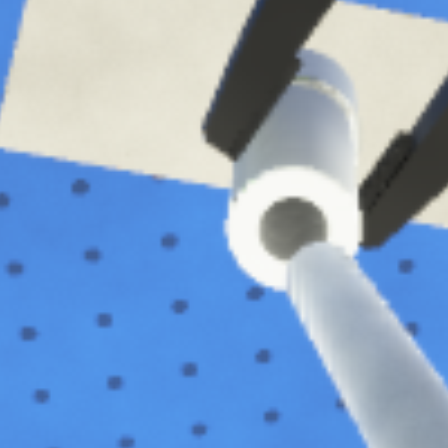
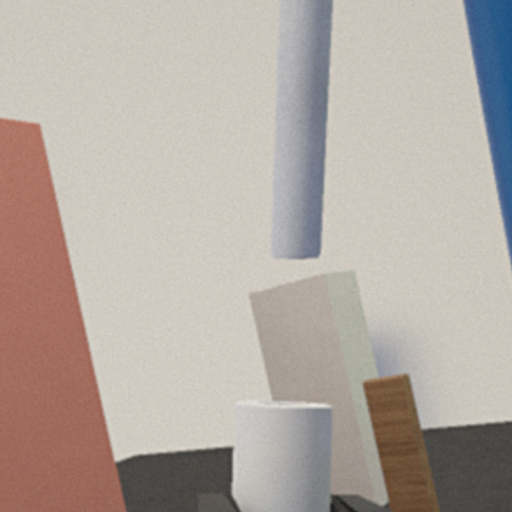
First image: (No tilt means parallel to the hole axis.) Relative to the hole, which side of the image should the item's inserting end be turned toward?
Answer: Right

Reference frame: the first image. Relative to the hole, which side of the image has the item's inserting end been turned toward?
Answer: Left

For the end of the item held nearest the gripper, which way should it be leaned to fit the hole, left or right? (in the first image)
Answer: left

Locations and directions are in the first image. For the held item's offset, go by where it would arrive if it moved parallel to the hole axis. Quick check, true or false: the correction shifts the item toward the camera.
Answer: False

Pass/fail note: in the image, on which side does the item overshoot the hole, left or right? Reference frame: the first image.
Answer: Right

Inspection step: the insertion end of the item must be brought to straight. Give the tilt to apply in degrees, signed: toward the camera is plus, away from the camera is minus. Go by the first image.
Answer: 7°

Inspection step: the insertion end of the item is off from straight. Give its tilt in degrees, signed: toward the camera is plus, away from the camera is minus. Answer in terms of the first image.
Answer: -7°

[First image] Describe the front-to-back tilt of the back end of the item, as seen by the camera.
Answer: Leaning toward the camera
